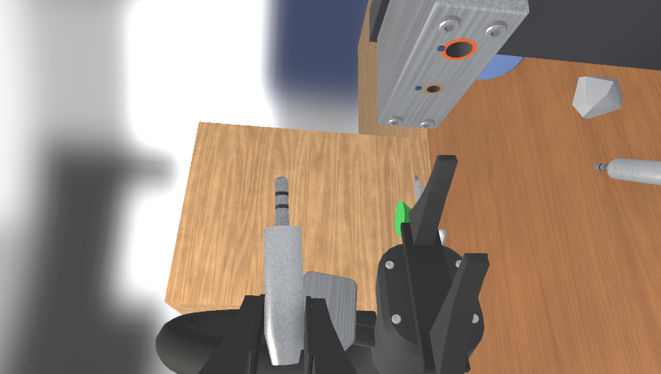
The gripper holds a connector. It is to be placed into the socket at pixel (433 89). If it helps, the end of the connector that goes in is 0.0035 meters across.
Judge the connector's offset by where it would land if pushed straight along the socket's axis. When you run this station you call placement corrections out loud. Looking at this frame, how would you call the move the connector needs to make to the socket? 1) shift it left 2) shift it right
2
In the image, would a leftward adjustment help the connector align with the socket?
No
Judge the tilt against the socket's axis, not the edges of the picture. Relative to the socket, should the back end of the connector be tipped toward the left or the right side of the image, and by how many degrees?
Toward the left side, 5 degrees
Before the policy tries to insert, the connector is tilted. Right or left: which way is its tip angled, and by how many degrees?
Left, 5 degrees
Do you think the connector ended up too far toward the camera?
Yes
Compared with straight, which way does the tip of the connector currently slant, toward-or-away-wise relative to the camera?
Toward the camera
